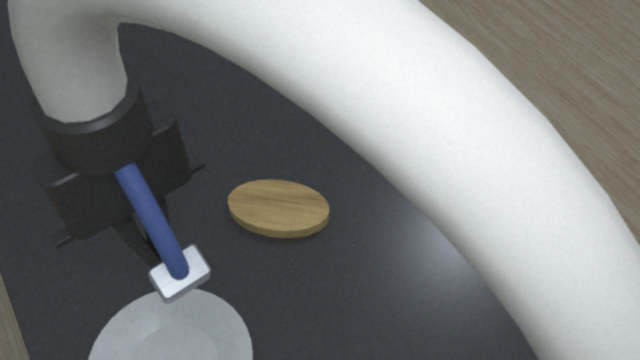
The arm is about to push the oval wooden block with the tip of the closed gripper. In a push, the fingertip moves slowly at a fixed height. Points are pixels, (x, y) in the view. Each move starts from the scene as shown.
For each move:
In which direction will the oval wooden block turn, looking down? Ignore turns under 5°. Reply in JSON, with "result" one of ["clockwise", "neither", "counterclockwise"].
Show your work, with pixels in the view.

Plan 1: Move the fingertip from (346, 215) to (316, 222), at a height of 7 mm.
Center of mass: (278, 208)
Looking along the push, its line passes 30 mm left of the center of mass.
Pushing on the left turns it clockwise.
Answer: {"result": "clockwise"}

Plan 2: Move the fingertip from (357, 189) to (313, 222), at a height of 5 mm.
Center of mass: (278, 208)
Looking along the push, its line passes 39 mm left of the center of mass.
Pushing on the left turns it clockwise.
Answer: {"result": "clockwise"}
